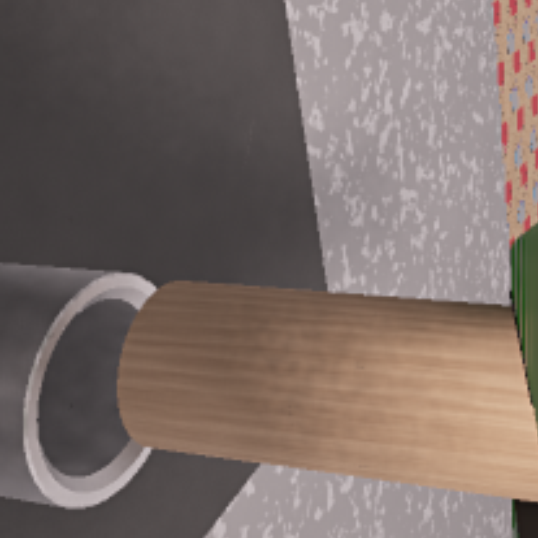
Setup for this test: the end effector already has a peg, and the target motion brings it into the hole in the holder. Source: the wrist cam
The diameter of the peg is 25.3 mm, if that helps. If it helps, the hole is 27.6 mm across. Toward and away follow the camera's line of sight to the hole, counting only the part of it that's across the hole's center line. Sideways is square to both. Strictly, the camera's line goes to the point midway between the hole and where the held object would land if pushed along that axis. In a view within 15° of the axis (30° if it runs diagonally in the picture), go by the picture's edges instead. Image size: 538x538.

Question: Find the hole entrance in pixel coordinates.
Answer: [110, 386]
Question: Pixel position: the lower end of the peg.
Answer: [169, 362]
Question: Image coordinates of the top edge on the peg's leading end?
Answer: [186, 281]
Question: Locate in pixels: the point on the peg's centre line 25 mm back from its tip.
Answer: [311, 377]
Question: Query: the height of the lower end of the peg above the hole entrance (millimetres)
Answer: 11.3
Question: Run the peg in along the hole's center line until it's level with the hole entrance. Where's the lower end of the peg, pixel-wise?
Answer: [111, 355]
